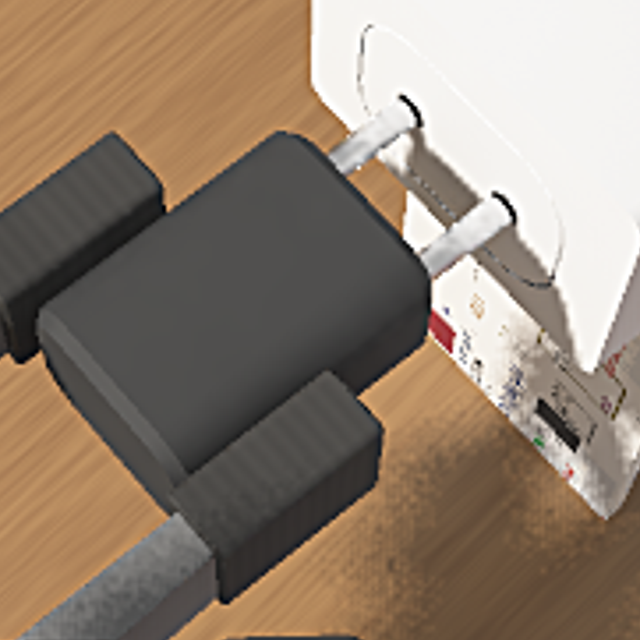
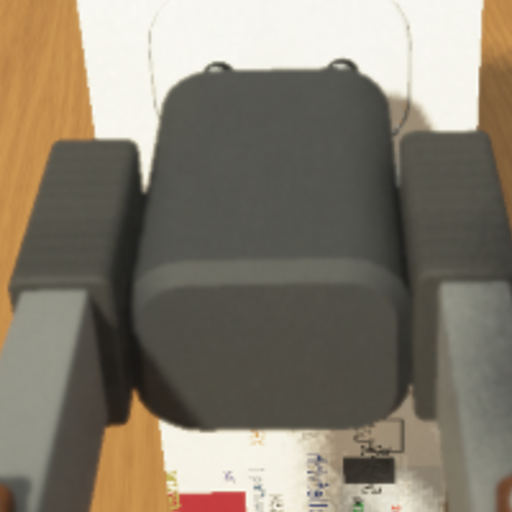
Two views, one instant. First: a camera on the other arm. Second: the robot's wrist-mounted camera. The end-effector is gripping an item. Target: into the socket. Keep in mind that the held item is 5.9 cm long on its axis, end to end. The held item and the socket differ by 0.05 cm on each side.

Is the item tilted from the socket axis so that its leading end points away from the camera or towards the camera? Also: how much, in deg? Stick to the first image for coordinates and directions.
0°
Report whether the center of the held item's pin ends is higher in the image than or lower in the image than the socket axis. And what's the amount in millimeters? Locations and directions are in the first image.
higher, 0.2 mm
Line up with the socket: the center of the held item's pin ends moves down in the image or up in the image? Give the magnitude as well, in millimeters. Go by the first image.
down, 0.2 mm
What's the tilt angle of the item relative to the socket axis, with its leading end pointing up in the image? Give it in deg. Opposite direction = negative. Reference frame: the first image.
0
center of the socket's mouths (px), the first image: (457, 158)
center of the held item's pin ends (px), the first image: (454, 158)
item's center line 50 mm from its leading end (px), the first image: (165, 381)
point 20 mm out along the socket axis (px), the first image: (343, 245)
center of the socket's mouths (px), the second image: (280, 74)
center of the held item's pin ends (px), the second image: (278, 75)
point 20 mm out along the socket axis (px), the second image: (278, 150)
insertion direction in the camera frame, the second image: [0.02, -0.48, 0.88]
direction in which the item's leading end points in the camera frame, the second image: [0.02, -0.48, 0.88]
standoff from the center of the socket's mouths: 0.2 mm
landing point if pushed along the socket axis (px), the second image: (278, 75)
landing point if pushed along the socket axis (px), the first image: (455, 157)
